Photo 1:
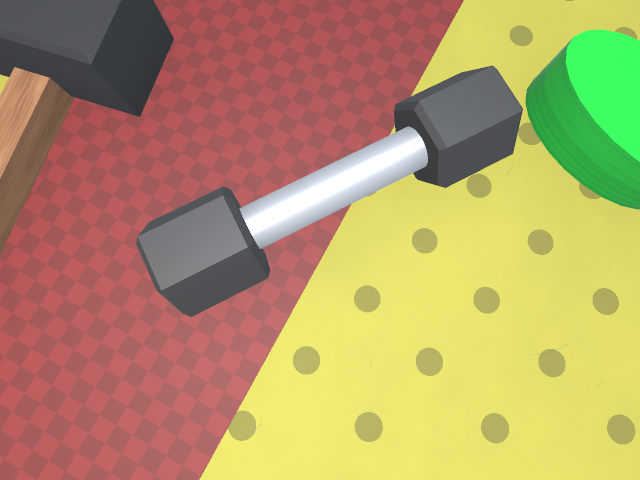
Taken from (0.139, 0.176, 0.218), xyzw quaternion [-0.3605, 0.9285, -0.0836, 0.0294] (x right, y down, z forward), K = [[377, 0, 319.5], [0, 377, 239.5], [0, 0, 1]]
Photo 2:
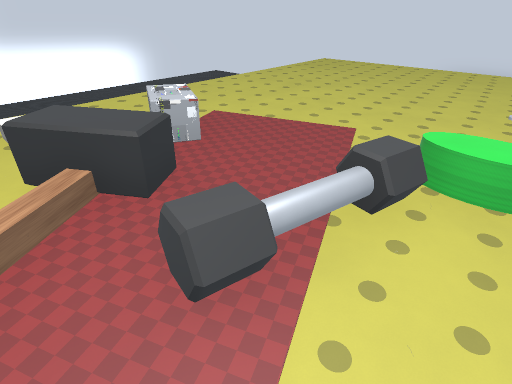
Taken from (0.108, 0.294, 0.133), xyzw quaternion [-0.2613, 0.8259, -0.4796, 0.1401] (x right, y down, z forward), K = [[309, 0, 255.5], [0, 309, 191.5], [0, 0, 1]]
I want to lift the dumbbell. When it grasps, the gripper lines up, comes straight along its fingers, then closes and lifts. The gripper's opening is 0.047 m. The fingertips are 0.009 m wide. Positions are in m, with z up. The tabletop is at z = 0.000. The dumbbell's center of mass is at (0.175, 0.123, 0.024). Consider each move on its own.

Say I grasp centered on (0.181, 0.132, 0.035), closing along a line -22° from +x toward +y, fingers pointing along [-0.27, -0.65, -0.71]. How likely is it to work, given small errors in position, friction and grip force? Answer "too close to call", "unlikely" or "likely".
unlikely

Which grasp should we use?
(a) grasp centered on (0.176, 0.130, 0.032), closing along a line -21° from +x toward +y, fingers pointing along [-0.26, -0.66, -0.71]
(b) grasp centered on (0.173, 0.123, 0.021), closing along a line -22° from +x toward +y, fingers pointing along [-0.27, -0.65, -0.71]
(b)
